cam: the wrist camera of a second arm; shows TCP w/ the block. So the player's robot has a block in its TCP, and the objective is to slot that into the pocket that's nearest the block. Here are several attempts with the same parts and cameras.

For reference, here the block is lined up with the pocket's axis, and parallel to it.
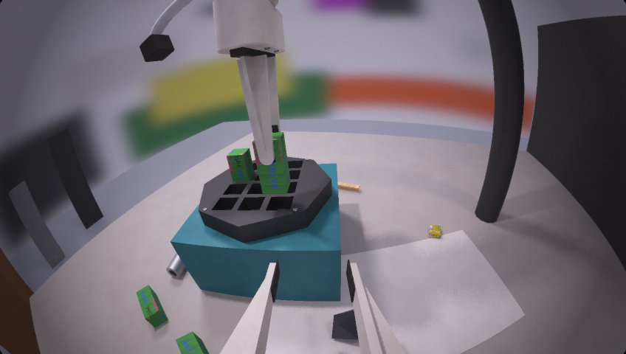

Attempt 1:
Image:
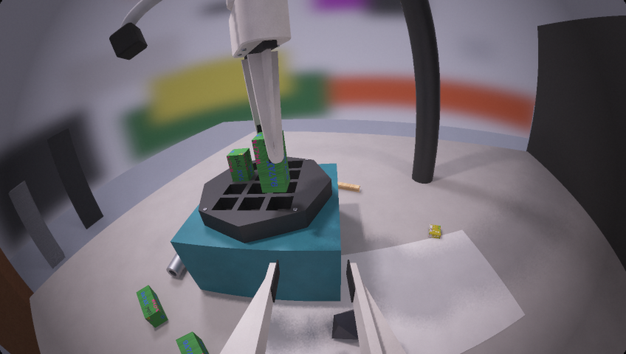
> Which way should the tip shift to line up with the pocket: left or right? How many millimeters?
0 mm
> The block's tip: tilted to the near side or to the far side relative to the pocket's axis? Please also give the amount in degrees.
0°
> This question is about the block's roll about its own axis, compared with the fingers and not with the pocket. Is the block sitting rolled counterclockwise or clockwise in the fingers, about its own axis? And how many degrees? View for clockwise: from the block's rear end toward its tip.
29° clockwise
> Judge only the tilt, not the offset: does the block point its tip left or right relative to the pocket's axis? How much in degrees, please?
0°
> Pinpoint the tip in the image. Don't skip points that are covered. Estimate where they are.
(276, 186)
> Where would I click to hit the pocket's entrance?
(280, 203)

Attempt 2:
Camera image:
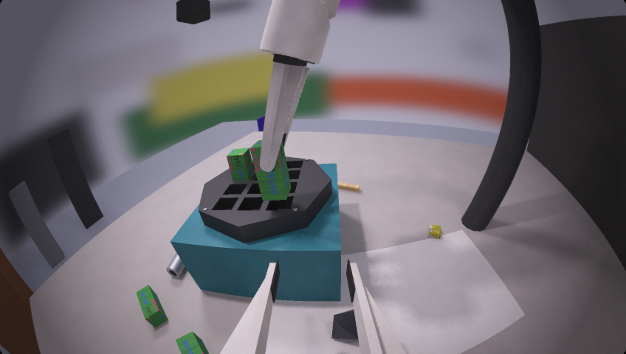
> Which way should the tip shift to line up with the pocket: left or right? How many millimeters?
1 mm right
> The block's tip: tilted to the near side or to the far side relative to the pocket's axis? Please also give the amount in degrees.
3° to the near side
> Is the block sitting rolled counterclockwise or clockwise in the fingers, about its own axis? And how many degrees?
0°
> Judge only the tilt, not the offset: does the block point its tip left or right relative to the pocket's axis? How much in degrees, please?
2° right
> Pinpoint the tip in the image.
(277, 194)
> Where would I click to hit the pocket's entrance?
(280, 203)

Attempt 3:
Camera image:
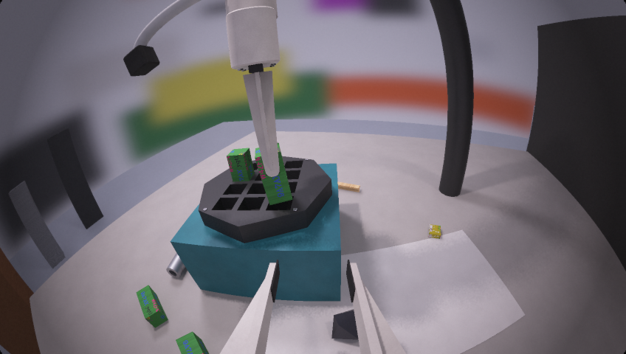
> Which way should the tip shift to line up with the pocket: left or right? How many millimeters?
2 mm left
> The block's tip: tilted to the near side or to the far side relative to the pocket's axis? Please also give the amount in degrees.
2° to the far side
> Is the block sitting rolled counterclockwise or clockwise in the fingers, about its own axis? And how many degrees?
0°
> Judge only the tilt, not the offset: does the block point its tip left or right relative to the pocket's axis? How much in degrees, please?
5° right
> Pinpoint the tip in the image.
(280, 195)
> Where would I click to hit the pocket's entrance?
(280, 203)

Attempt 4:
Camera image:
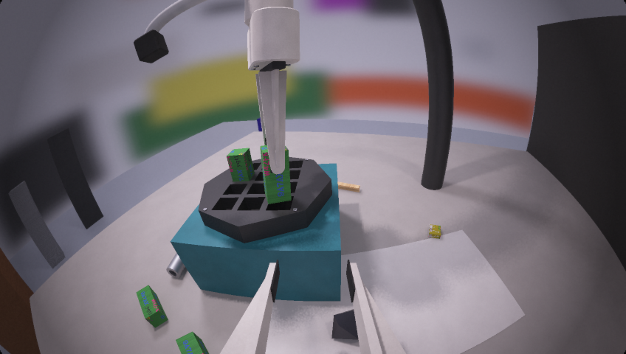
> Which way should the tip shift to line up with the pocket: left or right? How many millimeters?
1 mm right
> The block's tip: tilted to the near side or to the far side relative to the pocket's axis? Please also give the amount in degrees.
2° to the near side
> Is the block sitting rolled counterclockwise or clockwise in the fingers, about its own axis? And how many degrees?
0°
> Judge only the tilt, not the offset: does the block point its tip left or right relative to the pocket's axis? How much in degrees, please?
5° left
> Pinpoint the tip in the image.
(277, 196)
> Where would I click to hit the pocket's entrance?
(280, 203)

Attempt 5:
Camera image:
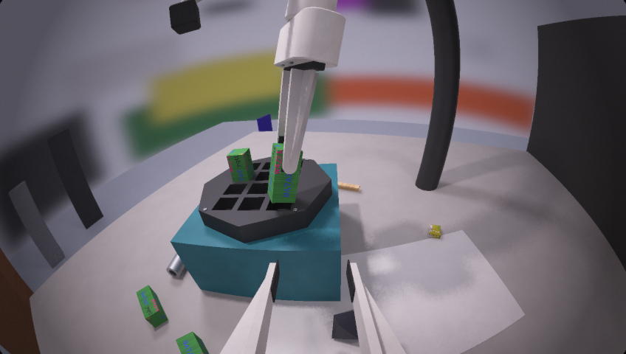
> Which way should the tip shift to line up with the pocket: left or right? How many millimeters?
2 mm left
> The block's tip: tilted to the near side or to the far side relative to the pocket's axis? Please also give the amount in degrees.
3° to the near side
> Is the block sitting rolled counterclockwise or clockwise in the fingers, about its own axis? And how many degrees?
0°
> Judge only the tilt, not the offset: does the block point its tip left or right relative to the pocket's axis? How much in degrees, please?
15° left
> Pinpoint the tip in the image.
(280, 197)
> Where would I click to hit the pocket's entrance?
(280, 203)

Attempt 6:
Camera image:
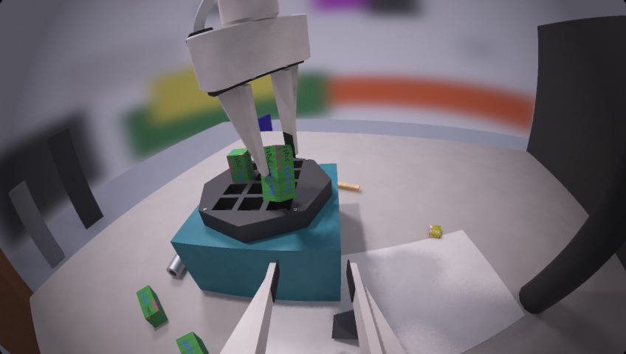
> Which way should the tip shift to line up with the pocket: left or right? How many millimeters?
1 mm left
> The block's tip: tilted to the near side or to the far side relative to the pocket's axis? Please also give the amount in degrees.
21° to the near side
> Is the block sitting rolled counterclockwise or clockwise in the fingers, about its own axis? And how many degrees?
15° counterclockwise
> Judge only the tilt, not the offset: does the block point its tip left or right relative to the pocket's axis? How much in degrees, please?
5° left
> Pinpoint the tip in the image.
(279, 198)
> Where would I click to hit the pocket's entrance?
(280, 203)

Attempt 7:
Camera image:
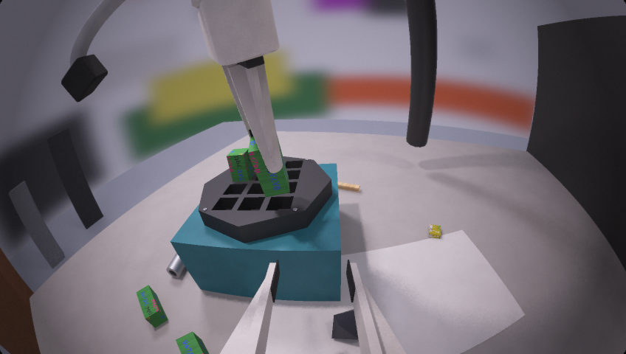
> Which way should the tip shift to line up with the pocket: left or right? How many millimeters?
0 mm
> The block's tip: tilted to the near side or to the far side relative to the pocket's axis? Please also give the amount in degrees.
14° to the far side
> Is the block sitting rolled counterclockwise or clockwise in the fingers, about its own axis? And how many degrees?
21° clockwise
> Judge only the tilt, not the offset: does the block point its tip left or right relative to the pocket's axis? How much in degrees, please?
6° right
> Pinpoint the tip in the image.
(277, 186)
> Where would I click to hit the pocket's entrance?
(280, 203)
